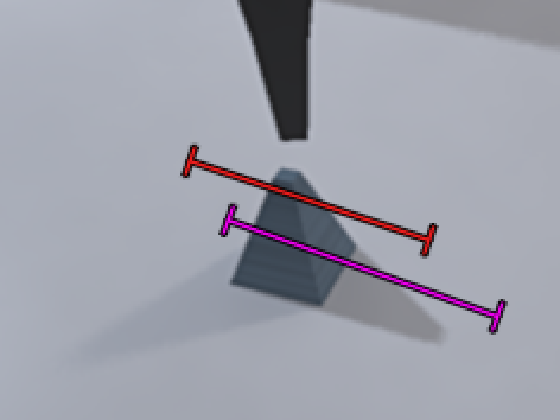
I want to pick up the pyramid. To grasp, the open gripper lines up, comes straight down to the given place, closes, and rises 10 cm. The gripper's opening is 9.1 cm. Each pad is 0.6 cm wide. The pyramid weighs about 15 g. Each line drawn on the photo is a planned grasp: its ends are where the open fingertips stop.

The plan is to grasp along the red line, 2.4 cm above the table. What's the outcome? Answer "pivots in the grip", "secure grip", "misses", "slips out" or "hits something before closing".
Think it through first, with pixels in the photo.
Open fingertips: (190, 161) and (428, 240)
Way in: clear.
The fingers overlap it by 1.2 cm from their tips.
Width at the pads: 1.5 cm
Once gripped, the pads press on it about 20° from head-on.
Weight: about 15 g
Center of mass: (293, 239), 0.5 cm horizontally from the middle of where it's gripped
The pads can hold that.
Answer: secure grip
